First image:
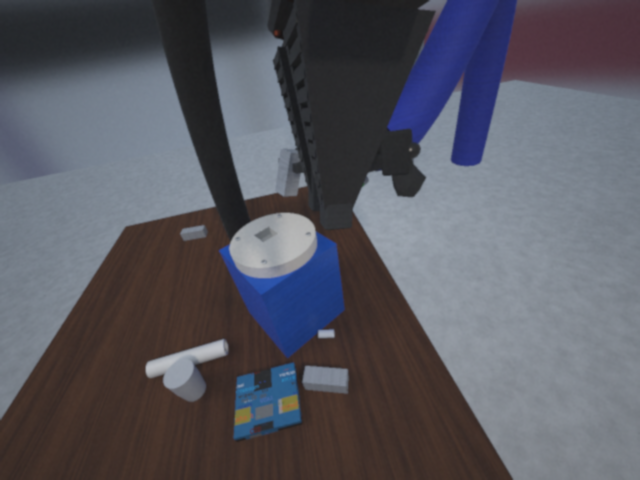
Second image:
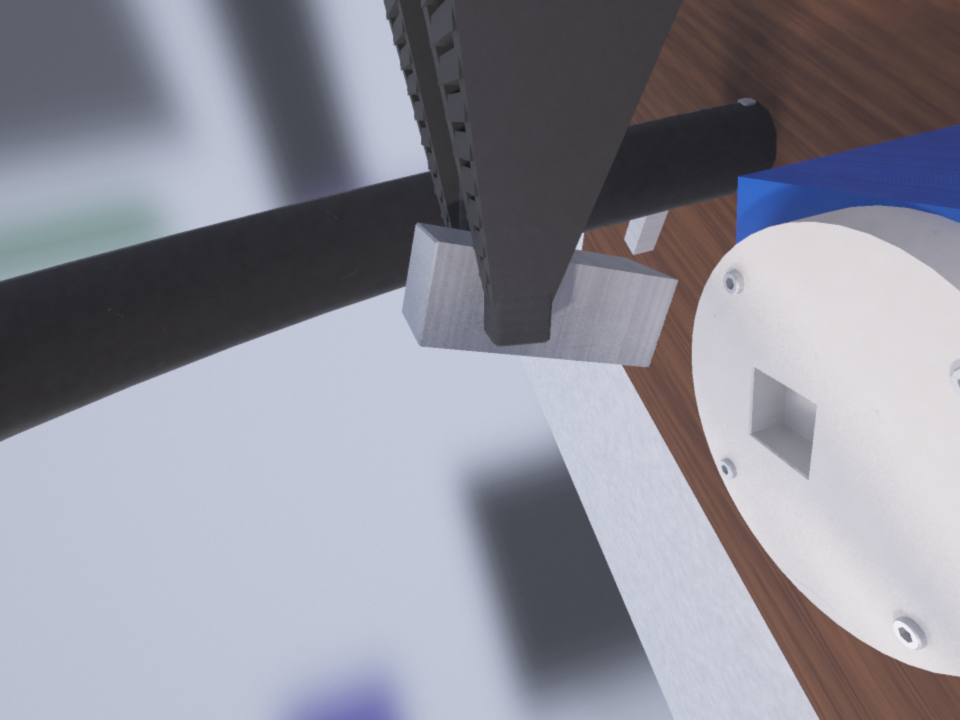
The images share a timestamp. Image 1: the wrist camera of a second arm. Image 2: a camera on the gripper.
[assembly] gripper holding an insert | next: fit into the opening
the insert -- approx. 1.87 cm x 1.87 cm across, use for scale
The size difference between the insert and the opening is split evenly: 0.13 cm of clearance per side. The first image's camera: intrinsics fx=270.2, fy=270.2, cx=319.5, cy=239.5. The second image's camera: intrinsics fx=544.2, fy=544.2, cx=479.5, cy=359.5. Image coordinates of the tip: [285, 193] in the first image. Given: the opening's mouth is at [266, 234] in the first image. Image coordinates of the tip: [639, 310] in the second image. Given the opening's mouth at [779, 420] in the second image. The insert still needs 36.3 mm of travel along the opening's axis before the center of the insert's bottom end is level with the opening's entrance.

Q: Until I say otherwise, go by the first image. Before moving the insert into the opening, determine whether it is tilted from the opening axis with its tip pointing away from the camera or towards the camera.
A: Towards
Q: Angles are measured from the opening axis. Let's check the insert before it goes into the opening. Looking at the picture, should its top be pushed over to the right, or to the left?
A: Left
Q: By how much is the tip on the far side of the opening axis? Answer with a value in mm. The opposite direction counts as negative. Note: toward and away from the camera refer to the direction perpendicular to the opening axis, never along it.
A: 18
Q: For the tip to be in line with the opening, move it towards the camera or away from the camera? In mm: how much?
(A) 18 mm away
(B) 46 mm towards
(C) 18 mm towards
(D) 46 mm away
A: C
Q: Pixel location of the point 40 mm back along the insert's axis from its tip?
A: [291, 159]
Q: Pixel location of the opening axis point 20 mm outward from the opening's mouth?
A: [261, 220]
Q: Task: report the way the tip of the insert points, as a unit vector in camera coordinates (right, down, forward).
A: [-0.20, 0.88, 0.44]
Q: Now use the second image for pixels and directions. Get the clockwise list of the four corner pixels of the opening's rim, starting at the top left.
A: [752, 367], [815, 405], [807, 478], [749, 433]
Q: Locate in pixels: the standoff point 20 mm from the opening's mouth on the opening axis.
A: [708, 442]
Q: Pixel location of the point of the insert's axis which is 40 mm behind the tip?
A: [464, 287]
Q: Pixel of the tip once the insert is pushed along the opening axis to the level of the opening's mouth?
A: [787, 271]
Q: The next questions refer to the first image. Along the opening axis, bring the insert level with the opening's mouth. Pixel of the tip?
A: [292, 218]
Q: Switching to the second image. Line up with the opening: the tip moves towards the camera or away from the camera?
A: Away
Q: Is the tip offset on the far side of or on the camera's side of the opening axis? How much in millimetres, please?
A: Camera's side, 21 mm
